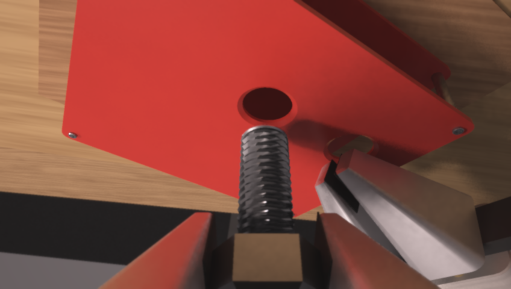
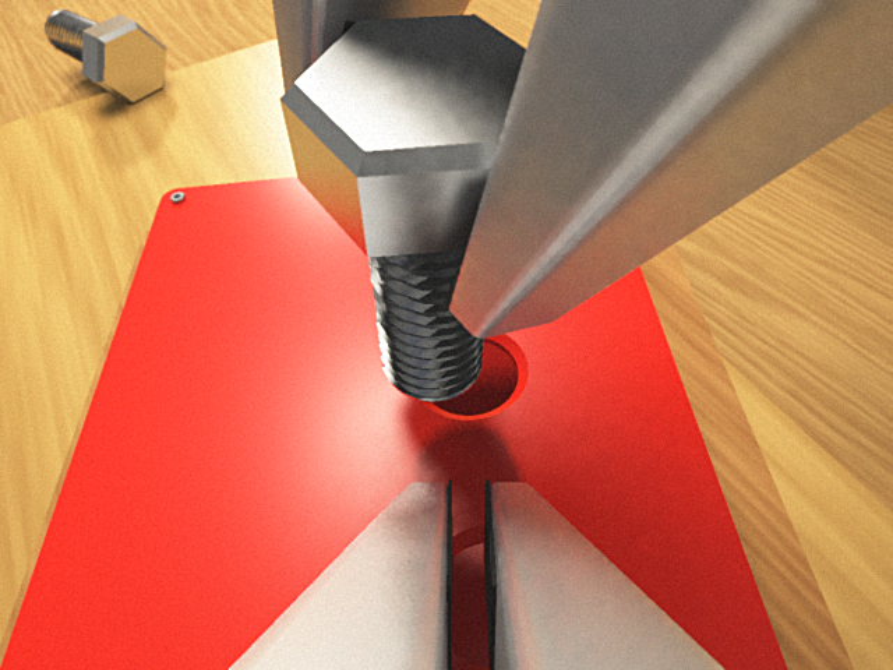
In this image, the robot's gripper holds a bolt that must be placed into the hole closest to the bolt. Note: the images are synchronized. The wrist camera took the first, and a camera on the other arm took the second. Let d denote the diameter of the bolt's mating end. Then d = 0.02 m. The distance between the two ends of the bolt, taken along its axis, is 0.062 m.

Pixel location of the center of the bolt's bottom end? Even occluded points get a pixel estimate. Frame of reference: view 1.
[264, 138]

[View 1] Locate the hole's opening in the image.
[267, 109]

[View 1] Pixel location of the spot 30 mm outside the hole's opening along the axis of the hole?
[260, 170]

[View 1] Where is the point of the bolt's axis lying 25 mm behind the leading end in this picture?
[265, 191]

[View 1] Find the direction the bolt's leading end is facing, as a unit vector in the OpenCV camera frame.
[0.01, -0.79, 0.62]

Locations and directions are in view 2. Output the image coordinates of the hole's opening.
[468, 369]

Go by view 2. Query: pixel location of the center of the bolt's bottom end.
[433, 361]

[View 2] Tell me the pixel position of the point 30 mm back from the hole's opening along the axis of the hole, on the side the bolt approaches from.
[461, 268]

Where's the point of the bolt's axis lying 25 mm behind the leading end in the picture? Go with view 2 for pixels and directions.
[431, 277]

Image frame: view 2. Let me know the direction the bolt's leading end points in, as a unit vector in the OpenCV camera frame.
[0.00, 0.59, 0.80]

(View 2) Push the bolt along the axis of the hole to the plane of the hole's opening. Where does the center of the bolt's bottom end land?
[436, 389]

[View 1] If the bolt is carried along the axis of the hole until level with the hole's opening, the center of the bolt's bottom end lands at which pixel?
[266, 122]

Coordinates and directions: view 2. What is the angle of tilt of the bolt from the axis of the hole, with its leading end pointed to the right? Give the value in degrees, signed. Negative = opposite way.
-4

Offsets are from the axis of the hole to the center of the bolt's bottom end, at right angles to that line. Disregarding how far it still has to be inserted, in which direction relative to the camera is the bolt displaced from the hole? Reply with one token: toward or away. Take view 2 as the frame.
toward

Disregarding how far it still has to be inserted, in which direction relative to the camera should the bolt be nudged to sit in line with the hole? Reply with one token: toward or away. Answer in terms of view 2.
away

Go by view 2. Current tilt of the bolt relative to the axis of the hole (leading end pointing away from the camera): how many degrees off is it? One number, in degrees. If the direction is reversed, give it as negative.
4

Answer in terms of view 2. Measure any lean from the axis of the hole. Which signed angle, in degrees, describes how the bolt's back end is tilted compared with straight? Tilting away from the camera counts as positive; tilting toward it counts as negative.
-4°
